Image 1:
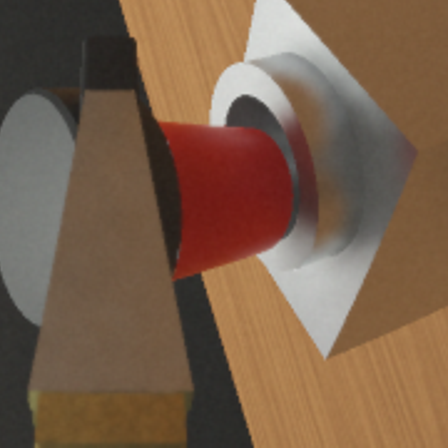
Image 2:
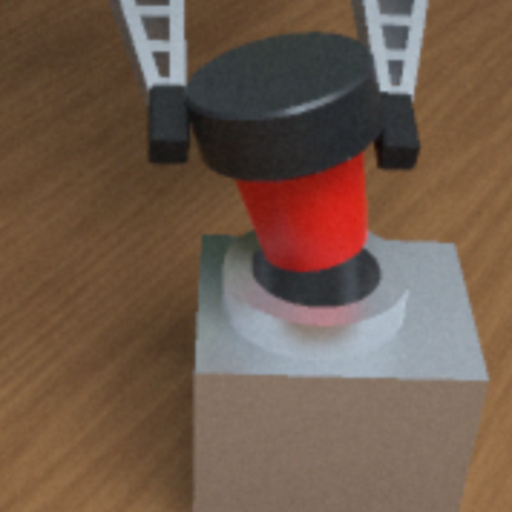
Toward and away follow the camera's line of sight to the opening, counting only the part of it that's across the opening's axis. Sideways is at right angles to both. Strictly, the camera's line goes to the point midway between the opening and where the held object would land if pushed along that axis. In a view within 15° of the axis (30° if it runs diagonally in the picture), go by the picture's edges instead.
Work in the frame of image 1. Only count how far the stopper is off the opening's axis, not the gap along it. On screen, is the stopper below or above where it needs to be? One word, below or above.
below
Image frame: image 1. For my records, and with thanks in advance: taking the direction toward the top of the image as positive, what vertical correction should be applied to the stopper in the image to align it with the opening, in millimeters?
+4 mm
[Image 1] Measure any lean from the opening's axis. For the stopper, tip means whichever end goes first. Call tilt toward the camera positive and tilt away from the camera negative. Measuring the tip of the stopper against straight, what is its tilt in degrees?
-13°
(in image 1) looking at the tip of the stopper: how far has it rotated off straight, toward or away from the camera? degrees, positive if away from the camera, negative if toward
+13°
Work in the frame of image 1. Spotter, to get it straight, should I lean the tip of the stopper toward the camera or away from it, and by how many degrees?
Toward the camera, 13°
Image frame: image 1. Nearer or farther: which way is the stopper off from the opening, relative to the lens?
Nearer
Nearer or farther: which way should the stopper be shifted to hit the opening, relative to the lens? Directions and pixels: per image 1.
Farther
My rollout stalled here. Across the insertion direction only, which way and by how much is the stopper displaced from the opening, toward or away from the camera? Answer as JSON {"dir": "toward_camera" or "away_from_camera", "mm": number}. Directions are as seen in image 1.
{"dir": "toward_camera", "mm": 3}
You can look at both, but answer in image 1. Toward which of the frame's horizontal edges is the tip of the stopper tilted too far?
Toward the bottom edge
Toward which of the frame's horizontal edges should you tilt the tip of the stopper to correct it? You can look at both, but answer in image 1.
Toward the top edge
